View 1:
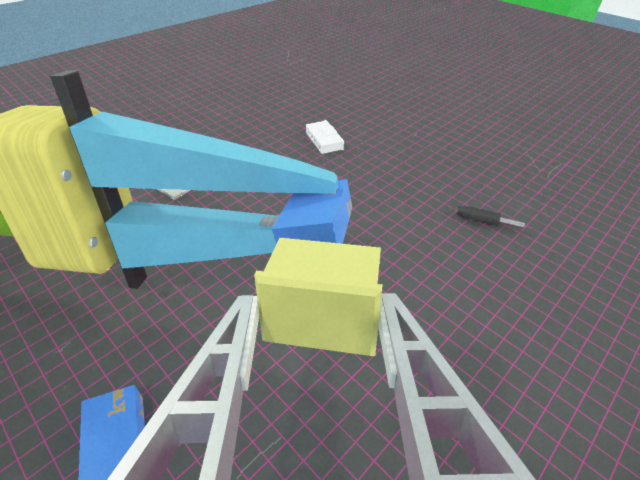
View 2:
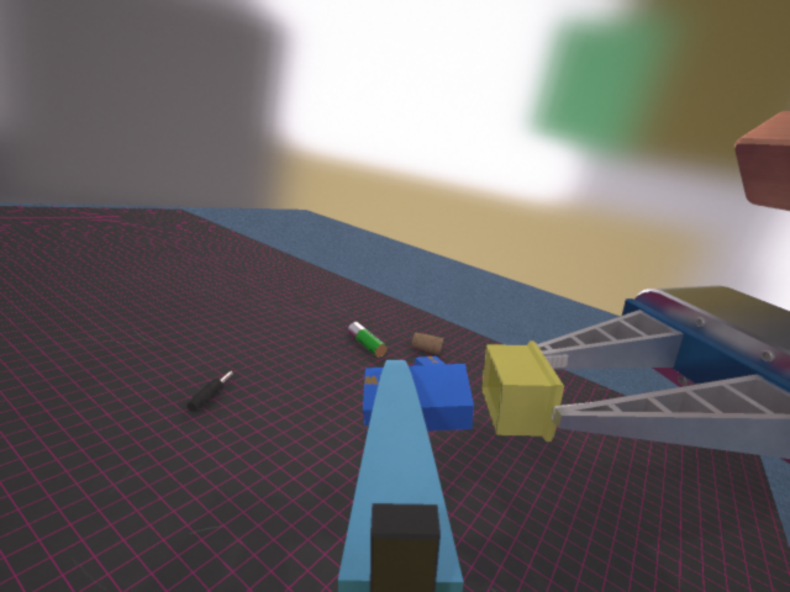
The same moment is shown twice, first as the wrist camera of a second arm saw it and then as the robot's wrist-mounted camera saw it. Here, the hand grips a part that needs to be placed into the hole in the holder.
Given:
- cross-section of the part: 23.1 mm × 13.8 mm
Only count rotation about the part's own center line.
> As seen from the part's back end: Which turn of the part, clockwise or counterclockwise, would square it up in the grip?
Counterclockwise

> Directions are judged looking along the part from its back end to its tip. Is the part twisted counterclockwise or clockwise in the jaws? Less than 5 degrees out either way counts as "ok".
Clockwise
